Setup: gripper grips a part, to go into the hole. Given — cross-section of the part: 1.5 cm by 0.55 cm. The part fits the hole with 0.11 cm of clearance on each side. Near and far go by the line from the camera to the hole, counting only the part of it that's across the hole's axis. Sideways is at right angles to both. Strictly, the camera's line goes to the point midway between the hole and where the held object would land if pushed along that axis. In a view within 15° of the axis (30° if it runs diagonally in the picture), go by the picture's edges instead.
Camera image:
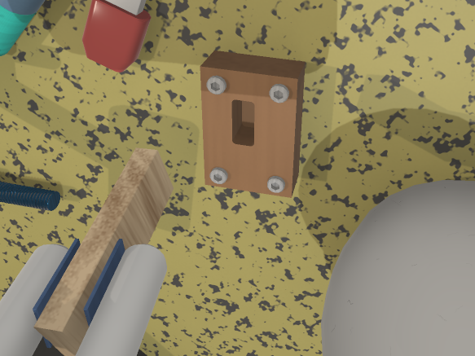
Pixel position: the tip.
(155, 169)

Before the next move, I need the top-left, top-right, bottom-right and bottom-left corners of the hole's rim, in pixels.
(231, 99), (254, 102), (254, 146), (232, 143)

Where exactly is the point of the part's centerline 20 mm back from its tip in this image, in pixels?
(115, 247)

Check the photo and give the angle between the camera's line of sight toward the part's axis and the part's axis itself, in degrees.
59.8 deg

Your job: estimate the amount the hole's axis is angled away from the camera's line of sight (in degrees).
36.0 deg

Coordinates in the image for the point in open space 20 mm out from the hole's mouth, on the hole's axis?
(223, 159)

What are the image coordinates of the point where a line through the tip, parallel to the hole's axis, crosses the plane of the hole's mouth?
(219, 84)

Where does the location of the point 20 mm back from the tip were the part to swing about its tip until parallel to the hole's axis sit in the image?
(110, 229)

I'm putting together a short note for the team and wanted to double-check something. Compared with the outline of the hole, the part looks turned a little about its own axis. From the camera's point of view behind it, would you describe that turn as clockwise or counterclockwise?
Counterclockwise

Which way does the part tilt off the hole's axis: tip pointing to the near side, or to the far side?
Near side

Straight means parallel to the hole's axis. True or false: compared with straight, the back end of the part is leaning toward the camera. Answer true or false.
false

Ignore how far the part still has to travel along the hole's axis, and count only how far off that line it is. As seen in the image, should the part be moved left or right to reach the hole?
Right

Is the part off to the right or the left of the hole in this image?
The left

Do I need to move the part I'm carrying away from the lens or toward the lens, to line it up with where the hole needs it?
I need to move it away from the lens.

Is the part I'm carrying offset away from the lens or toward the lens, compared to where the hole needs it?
It's offset toward the lens.

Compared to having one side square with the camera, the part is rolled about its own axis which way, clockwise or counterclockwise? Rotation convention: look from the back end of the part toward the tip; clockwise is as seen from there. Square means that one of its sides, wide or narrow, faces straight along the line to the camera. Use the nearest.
Counterclockwise
